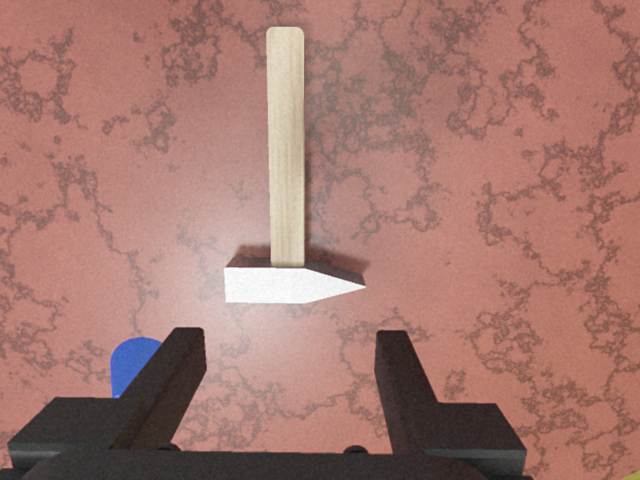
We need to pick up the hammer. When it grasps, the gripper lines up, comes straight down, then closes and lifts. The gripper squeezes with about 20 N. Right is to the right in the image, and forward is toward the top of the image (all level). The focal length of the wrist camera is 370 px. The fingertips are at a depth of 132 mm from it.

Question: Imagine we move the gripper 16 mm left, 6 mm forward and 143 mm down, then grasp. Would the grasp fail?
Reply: Yes
